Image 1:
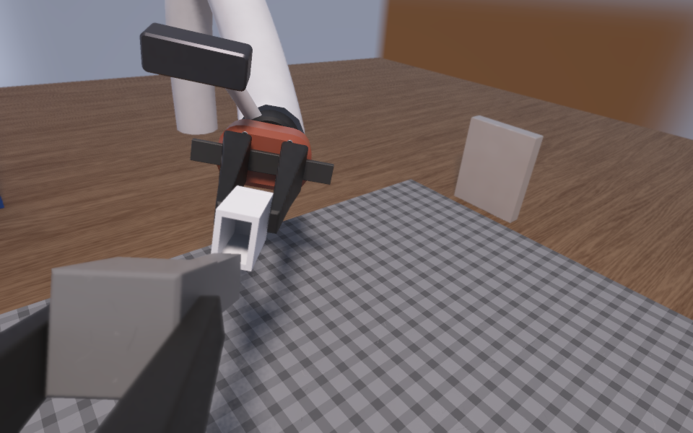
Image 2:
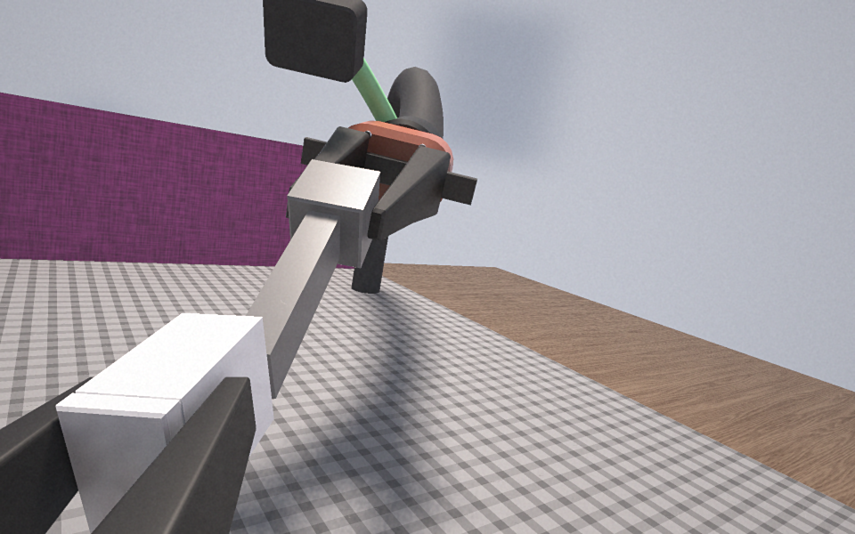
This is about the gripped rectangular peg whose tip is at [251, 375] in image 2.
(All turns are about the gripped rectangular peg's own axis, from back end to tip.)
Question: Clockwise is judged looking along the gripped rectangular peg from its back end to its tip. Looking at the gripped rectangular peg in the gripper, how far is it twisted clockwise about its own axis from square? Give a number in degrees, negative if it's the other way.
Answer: +3
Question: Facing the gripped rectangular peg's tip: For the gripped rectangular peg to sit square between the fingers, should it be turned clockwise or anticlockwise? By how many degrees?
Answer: Clockwise, 3°
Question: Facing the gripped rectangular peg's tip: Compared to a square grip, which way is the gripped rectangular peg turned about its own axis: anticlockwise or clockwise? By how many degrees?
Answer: Anticlockwise, 3°
